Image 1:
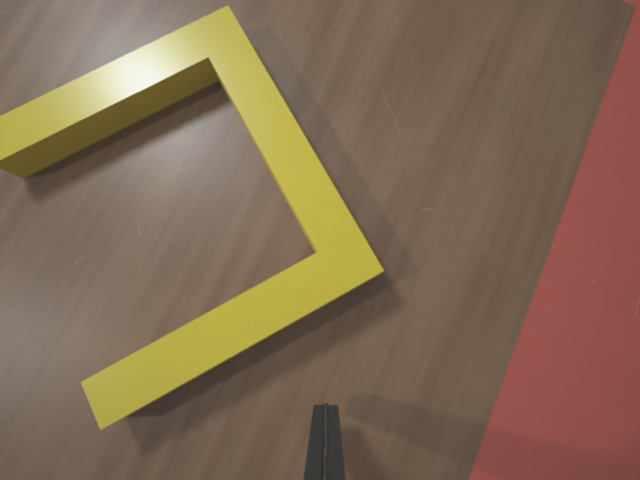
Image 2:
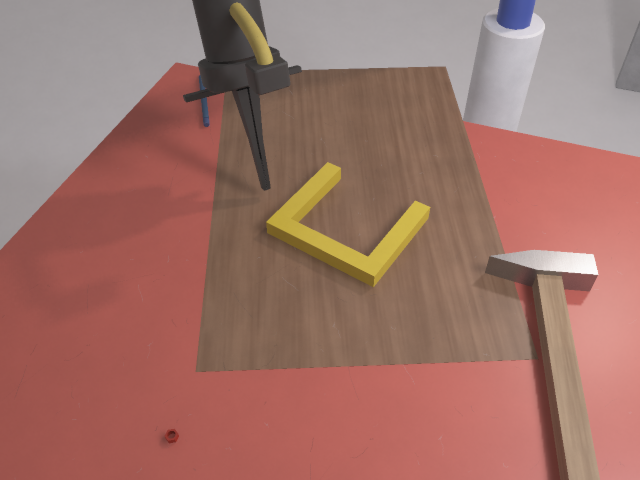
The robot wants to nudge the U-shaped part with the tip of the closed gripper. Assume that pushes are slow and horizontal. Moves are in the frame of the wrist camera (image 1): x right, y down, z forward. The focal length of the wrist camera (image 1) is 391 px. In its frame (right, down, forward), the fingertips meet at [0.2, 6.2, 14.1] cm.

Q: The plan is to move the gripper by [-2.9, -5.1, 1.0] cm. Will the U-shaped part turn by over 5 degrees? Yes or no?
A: No
